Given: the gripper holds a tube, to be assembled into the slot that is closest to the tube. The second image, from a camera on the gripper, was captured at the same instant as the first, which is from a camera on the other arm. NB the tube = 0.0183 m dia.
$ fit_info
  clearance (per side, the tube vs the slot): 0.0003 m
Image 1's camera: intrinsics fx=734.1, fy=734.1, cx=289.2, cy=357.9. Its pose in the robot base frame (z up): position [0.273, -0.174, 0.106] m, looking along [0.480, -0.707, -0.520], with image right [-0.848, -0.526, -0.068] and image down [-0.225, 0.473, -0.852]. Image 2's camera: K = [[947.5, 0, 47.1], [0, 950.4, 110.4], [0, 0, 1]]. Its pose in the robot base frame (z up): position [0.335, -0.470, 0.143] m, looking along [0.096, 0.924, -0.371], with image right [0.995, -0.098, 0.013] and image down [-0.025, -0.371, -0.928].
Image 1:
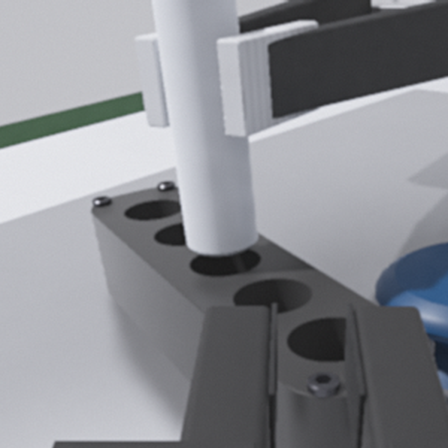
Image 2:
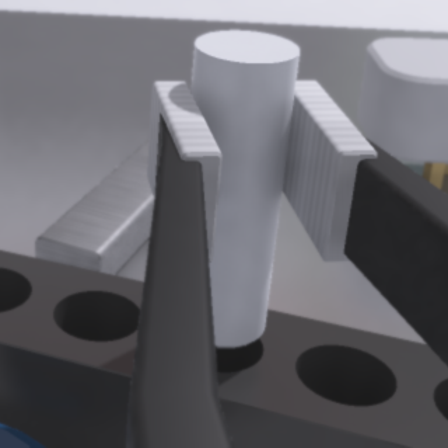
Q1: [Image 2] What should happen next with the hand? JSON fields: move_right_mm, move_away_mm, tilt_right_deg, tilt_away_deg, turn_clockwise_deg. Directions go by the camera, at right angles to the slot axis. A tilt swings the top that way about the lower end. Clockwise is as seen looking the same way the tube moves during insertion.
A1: {"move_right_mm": -0.1, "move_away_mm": 0.1, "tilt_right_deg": 0, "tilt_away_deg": 1, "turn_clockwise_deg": 0}
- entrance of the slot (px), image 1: (225, 261)
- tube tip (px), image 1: (223, 243)
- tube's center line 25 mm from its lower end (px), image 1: (211, 146)
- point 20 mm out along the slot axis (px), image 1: (216, 187)
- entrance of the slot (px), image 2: (216, 343)
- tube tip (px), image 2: (218, 322)
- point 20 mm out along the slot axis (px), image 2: (224, 257)
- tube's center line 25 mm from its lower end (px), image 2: (229, 212)
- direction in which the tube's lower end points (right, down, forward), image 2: [-0.02, 0.92, 0.38]
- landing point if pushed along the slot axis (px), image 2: (216, 343)
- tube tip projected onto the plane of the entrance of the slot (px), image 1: (225, 261)
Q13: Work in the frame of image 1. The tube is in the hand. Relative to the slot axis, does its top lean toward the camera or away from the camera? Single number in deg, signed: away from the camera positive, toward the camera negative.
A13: 0.7
